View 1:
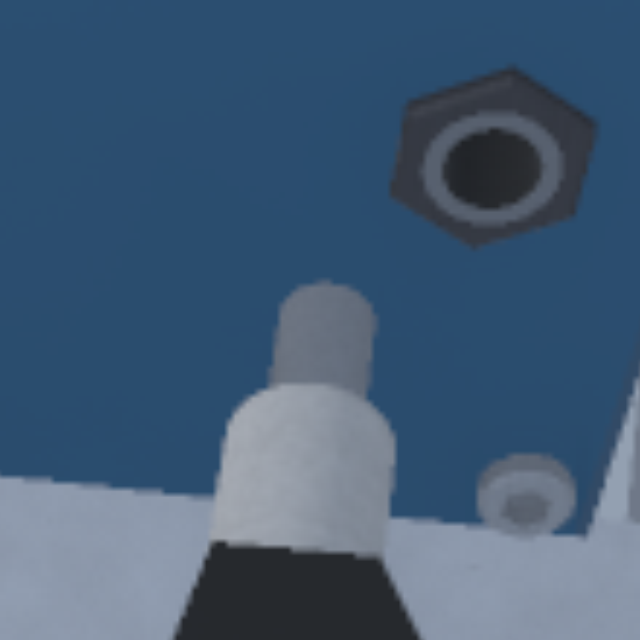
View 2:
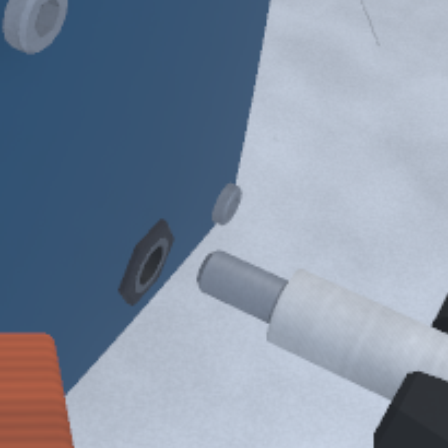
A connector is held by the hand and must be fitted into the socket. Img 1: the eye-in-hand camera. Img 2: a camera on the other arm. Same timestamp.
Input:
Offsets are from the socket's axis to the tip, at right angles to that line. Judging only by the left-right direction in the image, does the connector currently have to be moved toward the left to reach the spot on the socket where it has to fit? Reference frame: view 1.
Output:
No

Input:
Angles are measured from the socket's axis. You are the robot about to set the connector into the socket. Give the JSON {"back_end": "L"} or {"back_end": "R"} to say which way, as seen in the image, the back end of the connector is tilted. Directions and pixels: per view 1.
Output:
{"back_end": "L"}

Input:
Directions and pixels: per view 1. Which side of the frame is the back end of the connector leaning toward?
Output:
Left

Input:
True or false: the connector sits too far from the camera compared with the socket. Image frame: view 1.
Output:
True
